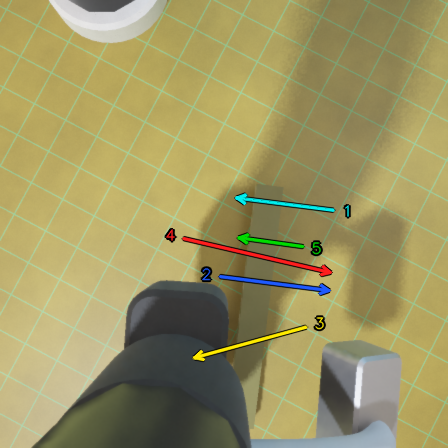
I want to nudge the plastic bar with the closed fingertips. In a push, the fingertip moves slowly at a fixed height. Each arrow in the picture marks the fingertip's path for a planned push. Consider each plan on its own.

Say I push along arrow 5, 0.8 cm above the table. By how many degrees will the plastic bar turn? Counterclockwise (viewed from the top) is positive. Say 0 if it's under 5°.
22

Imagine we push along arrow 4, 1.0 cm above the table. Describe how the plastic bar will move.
It slides, and turns clockwise by about 45° (seen from above).

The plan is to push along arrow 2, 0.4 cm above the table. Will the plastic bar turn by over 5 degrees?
Yes.

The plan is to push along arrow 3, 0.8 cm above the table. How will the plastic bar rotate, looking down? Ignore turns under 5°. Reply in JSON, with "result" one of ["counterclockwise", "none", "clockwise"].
{"result": "clockwise"}
